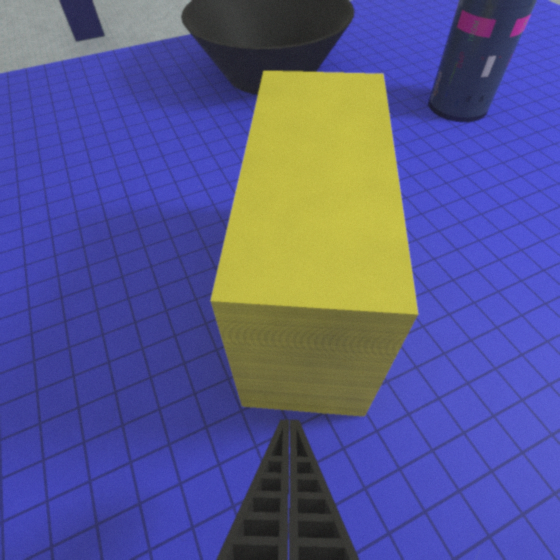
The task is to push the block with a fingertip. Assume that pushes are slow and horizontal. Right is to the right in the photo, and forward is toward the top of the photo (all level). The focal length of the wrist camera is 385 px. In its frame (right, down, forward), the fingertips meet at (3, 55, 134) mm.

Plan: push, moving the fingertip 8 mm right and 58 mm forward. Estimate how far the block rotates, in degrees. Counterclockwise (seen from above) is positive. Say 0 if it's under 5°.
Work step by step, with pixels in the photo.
The push goes from (289, 438) to (306, 299).
In the photo, it goes mostly up.
The center of mass is at (313, 239). Projected to the push's height, it's at (313, 232).
The push's line passes through the center of mass.
Pushing up, through the center of mass, slides it with almost no turn.
Answer: 0
